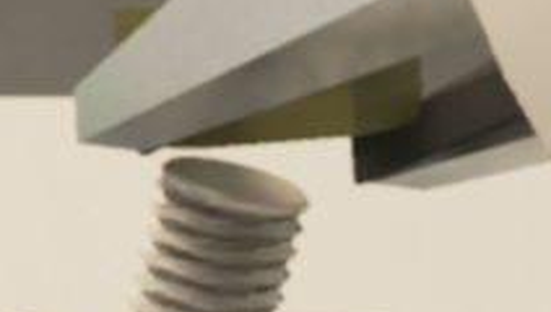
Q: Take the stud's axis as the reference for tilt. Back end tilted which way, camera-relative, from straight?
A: Away from the camera.

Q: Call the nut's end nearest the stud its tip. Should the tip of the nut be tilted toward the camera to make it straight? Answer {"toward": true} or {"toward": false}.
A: {"toward": false}

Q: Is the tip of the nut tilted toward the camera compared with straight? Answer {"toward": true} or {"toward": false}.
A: {"toward": true}

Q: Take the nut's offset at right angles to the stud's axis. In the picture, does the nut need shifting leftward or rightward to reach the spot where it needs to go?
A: It needs shifting leftward.

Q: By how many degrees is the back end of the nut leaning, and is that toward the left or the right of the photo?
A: 19°, toward the left.

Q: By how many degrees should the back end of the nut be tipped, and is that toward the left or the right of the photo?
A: 19°, toward the right.

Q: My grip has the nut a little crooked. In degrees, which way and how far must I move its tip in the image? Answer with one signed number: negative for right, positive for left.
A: 19°

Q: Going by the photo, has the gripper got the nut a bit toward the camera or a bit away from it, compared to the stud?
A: A bit toward the camera, 2 mm.

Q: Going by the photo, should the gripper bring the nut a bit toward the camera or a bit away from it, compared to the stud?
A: A bit away from the camera, 2 mm.
